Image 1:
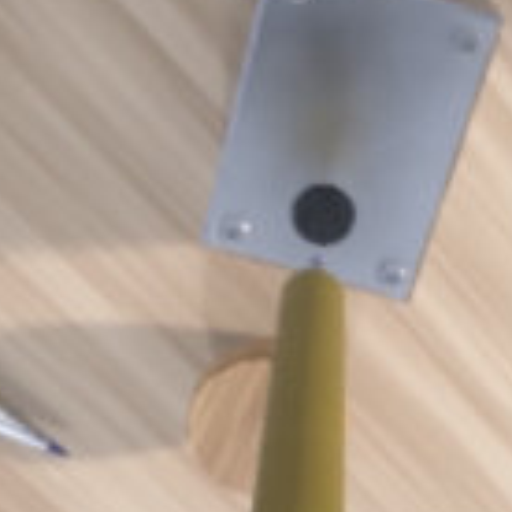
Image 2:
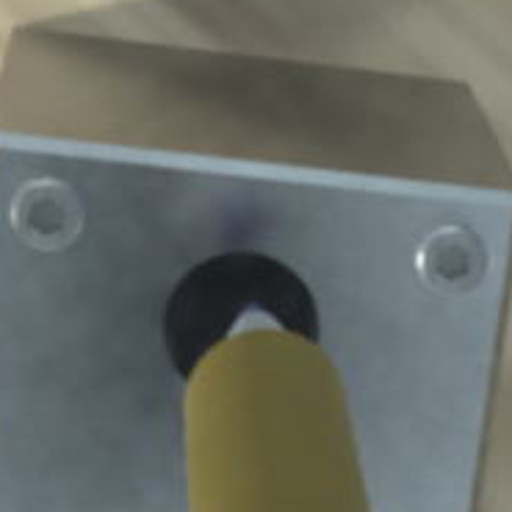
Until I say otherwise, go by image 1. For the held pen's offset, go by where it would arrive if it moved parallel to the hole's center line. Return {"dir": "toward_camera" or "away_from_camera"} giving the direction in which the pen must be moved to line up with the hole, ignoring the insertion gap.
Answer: {"dir": "toward_camera"}
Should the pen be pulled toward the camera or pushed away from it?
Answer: pulled
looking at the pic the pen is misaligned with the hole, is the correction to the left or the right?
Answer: to the right
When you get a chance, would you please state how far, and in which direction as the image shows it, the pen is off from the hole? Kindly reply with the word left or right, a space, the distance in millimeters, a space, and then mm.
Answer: left 1.0 mm
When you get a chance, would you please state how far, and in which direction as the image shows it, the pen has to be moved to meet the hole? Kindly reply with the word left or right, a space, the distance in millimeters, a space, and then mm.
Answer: right 1.0 mm
